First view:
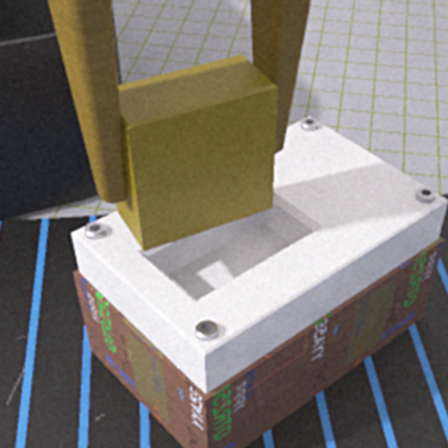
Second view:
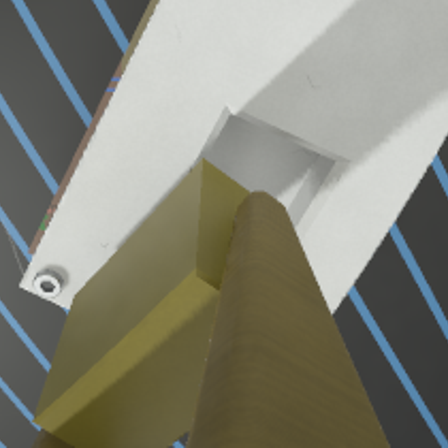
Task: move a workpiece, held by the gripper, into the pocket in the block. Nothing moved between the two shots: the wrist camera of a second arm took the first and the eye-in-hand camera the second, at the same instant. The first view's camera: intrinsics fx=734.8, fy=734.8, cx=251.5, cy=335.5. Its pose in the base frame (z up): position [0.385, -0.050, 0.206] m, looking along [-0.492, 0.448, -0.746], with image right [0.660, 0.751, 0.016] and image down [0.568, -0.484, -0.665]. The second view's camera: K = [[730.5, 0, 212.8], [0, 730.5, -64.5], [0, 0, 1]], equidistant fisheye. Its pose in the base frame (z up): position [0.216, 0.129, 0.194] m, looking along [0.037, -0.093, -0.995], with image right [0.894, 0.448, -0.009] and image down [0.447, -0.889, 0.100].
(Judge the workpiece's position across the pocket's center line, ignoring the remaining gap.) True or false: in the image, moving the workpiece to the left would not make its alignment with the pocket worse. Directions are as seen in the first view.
False

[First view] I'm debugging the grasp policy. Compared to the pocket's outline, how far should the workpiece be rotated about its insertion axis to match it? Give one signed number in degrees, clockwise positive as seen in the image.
-13°

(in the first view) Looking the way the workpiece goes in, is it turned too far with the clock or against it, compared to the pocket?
With it

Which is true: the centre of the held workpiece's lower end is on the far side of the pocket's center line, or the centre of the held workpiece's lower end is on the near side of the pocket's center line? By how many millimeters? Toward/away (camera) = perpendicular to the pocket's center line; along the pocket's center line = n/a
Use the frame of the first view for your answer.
3.7 mm to the far side

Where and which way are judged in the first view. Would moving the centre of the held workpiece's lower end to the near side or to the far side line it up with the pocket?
near side

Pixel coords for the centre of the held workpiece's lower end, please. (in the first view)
[195, 212]

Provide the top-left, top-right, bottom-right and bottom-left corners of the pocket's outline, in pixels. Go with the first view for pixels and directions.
[146, 251], [263, 189], [315, 226], [196, 295]

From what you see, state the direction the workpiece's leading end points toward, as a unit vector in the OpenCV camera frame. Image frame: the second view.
[0.01, -0.10, 0.99]

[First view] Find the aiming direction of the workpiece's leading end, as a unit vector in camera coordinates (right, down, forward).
[-0.01, 0.67, 0.75]

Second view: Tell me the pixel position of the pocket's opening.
[231, 233]

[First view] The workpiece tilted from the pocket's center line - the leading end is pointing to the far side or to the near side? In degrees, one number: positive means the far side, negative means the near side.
0

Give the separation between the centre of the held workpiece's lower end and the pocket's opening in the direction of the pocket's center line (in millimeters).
7.7

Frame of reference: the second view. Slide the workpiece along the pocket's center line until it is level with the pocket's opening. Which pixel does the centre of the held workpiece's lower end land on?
[176, 238]

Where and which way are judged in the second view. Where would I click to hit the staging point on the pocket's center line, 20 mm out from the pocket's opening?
[232, 284]

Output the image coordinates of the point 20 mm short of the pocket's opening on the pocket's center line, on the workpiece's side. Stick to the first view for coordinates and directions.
[232, 185]

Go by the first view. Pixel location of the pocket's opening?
[232, 238]

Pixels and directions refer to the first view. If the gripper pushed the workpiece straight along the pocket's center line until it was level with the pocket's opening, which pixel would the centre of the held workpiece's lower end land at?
[196, 231]

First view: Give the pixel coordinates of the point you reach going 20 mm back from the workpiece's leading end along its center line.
[192, 156]

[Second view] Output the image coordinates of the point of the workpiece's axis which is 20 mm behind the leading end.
[167, 312]

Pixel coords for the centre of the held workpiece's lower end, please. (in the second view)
[174, 256]

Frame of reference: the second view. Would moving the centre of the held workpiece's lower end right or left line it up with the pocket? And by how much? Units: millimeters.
11.5 mm right
